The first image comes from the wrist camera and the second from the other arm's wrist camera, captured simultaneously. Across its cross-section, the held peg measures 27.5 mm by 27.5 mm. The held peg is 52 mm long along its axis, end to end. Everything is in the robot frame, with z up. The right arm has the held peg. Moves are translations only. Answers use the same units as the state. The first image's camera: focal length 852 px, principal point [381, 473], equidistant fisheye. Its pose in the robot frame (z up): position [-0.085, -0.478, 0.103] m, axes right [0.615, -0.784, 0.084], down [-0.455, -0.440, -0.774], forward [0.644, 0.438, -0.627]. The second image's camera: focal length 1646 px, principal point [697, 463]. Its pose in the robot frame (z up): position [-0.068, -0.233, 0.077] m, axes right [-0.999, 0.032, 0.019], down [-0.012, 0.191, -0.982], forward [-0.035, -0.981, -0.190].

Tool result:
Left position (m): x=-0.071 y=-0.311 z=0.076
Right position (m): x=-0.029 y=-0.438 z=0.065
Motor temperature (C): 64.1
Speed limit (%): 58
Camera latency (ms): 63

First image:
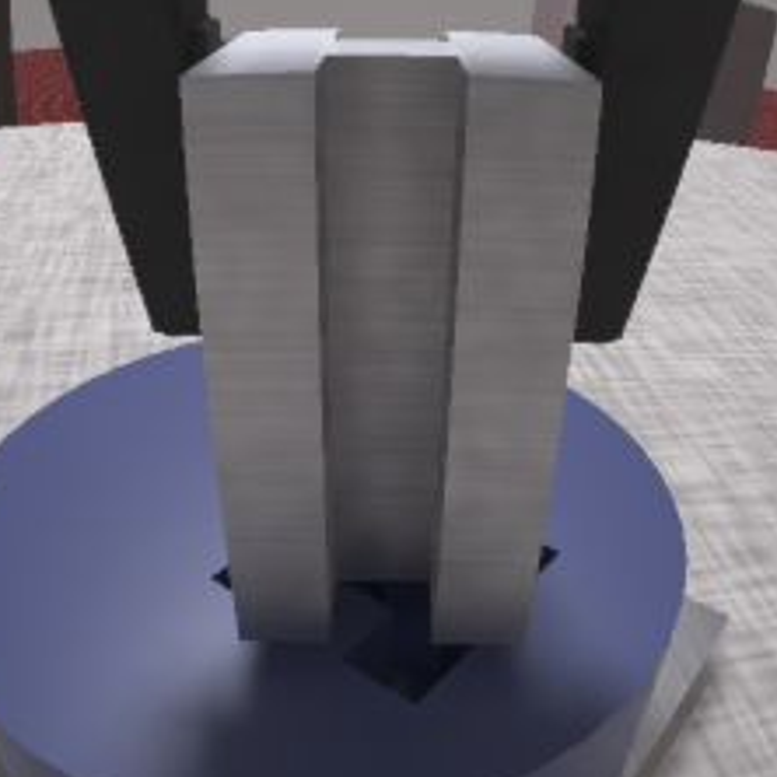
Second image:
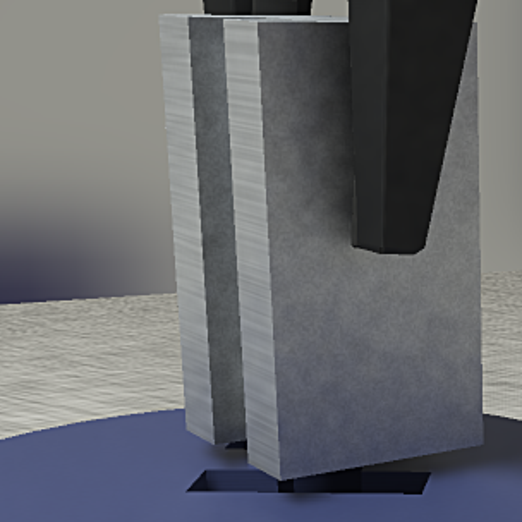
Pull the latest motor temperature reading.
64.1 C
